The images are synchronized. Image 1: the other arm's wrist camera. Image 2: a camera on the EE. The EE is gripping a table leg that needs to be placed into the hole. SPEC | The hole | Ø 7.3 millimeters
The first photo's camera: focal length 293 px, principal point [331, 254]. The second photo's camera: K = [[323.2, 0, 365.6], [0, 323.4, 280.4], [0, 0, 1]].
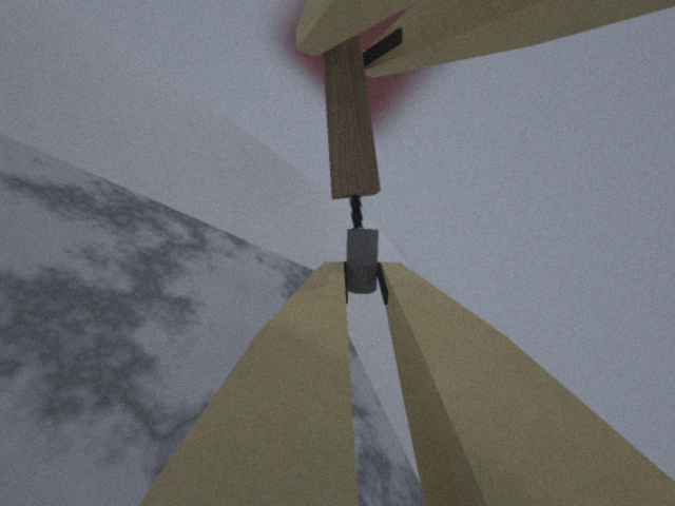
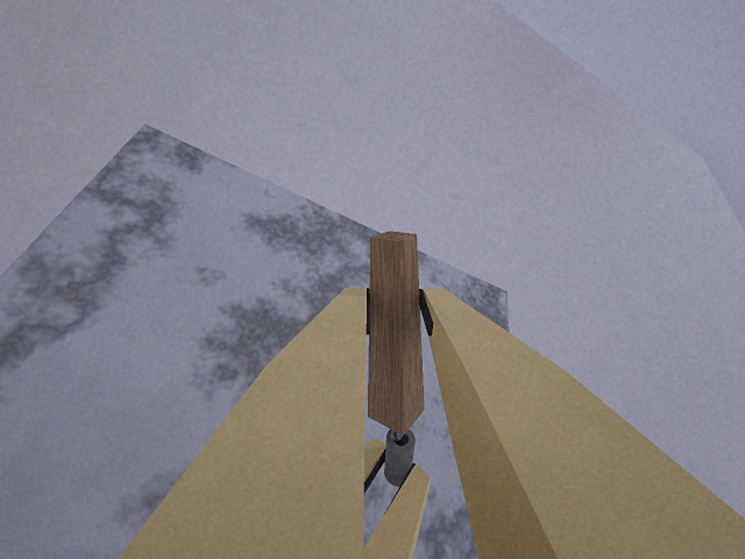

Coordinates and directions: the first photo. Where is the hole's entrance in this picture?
[362, 229]
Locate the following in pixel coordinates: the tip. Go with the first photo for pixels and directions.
[358, 228]
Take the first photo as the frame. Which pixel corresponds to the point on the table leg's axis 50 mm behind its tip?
[346, 110]
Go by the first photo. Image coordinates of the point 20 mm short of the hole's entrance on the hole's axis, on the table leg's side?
[363, 183]
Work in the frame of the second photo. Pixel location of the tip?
[396, 436]
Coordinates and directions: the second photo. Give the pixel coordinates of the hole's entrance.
[400, 438]
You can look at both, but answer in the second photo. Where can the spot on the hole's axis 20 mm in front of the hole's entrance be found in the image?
[403, 408]
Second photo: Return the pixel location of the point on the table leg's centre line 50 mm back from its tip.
[395, 346]
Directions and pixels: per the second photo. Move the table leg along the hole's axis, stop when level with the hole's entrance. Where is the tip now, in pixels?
[396, 436]
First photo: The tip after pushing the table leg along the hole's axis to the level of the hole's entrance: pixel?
[358, 229]
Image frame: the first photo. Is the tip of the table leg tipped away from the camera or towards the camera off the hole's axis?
towards
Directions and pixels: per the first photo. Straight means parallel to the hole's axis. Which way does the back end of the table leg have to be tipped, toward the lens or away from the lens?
Toward the lens
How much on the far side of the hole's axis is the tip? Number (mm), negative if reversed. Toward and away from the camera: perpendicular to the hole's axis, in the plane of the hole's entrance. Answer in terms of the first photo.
-0.7
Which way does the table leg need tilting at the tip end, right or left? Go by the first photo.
Left
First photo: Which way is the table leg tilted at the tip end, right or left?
Right
